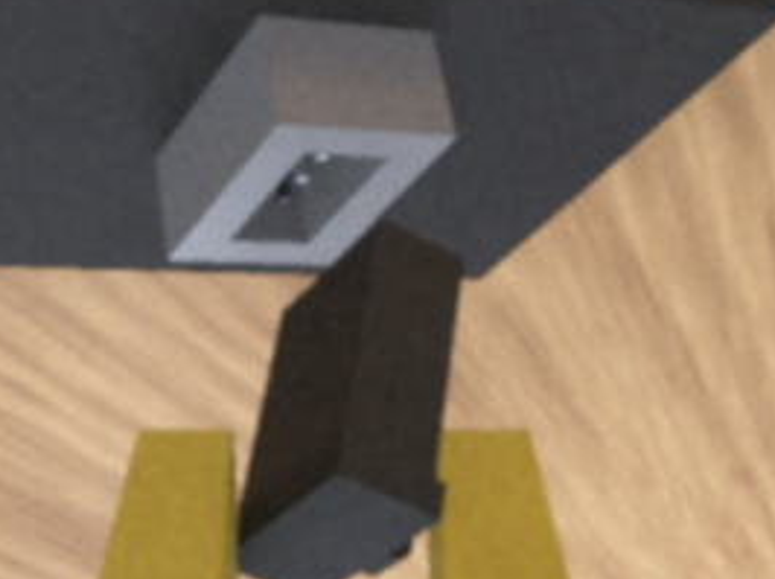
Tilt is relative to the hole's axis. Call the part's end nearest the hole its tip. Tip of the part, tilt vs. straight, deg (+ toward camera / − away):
-14°
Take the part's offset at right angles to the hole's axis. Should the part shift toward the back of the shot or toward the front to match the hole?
Toward the back
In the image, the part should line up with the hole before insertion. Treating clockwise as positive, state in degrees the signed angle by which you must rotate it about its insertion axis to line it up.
-4°
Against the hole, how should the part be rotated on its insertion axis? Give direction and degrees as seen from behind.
Anticlockwise 4°
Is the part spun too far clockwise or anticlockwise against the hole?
clockwise
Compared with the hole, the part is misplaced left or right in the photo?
Right
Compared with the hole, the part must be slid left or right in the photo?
Left
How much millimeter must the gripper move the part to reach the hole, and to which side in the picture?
3.0 mm to the left
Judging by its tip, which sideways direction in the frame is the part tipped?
Right
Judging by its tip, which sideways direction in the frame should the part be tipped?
Left
